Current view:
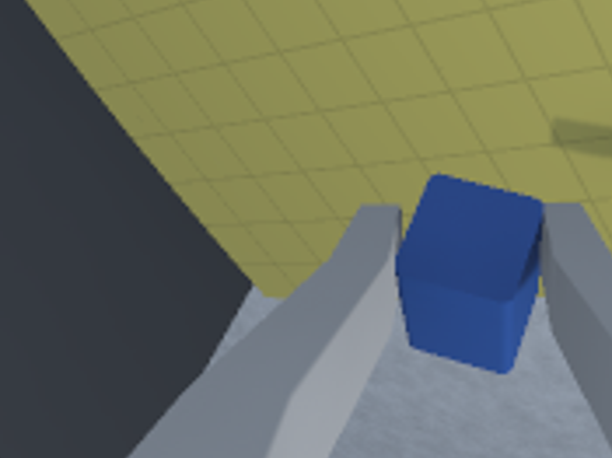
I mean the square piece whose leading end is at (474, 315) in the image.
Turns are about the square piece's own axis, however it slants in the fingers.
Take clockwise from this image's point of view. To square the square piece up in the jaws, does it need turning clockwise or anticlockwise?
Anticlockwise

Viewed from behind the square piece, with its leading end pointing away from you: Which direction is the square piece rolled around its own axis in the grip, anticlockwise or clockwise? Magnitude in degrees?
18 degrees clockwise

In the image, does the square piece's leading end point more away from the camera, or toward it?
Away

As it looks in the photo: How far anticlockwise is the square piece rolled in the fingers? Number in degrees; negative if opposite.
-18

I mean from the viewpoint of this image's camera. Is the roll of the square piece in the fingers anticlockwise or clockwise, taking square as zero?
Clockwise
